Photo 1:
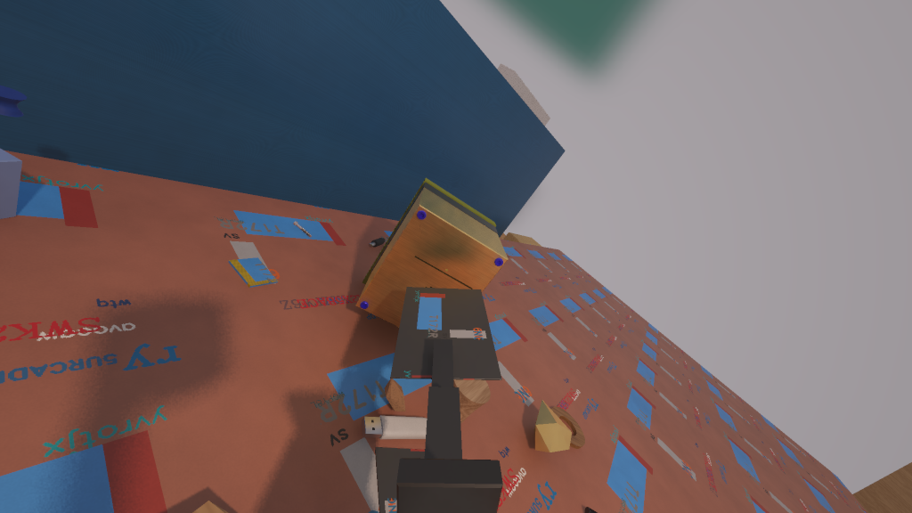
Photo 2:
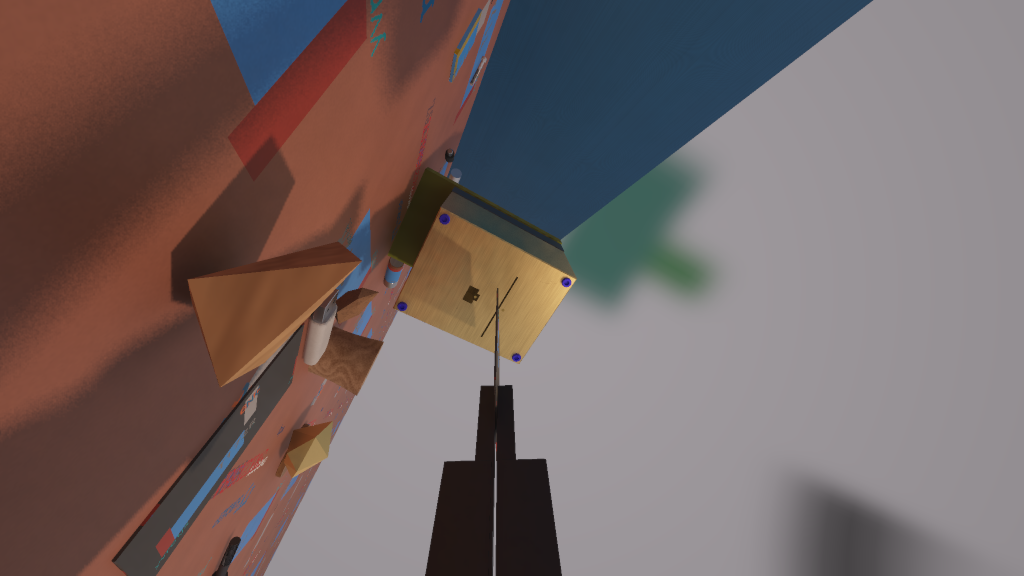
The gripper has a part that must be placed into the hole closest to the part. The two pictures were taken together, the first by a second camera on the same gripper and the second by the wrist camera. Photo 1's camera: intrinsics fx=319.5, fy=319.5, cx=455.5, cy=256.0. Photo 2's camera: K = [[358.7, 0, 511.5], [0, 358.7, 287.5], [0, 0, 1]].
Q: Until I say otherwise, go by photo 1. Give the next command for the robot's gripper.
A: Twist the part 29° clockwise, as seen from its back end. Then slide it straight in.
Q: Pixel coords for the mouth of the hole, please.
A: x=444, y=273
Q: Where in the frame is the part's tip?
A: x=444, y=288
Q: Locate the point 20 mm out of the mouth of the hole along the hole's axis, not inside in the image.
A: x=444, y=285
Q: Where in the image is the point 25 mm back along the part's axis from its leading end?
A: x=444, y=307
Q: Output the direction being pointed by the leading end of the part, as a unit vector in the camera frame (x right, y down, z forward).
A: [-0.05, -0.42, 0.91]
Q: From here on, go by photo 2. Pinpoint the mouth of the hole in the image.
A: x=498, y=308
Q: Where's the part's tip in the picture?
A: x=498, y=325
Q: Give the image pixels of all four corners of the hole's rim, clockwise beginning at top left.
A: x=515, y=277, x=517, y=278, x=482, y=336, x=481, y=335
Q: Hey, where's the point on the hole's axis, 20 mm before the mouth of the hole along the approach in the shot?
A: x=498, y=322
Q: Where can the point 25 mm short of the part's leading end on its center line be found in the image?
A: x=497, y=347
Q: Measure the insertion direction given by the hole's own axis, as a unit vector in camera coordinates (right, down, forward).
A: [-0.03, -0.41, 0.91]
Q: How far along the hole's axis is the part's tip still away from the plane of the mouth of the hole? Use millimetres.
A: 24.3 mm
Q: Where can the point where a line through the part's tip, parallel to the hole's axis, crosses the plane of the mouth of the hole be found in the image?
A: x=498, y=307
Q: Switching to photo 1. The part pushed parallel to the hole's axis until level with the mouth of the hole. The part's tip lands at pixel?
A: x=444, y=273
